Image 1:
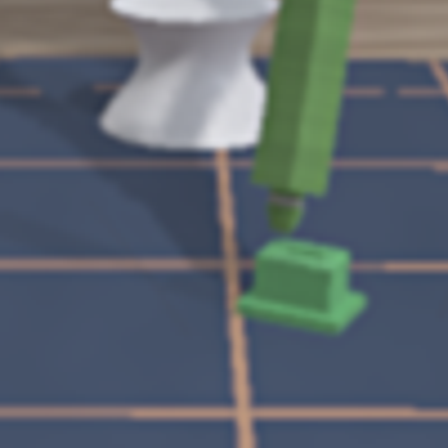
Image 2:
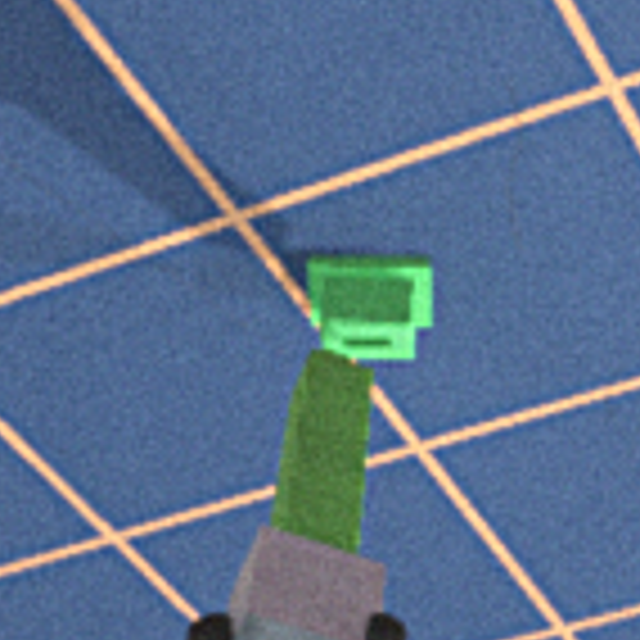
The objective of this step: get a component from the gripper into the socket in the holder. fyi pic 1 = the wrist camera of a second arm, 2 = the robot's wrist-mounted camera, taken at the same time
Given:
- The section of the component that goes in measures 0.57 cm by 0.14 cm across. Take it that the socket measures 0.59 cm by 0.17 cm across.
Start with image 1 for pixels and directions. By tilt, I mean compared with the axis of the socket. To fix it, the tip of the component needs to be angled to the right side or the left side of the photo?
It needs to be angled to the right side.

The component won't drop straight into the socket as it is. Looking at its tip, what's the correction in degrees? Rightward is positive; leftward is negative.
+7.5°

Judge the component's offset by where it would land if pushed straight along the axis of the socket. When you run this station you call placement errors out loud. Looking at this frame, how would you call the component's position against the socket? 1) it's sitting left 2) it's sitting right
1

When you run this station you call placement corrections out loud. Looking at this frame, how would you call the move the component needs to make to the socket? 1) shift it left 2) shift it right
2

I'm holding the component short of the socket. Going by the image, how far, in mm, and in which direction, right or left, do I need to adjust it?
3 mm, right

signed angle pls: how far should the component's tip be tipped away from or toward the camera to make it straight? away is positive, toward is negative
+17.1°

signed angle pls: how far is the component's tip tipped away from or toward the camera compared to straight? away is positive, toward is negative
-17.1°

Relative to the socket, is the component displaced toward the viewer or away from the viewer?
Away from the viewer
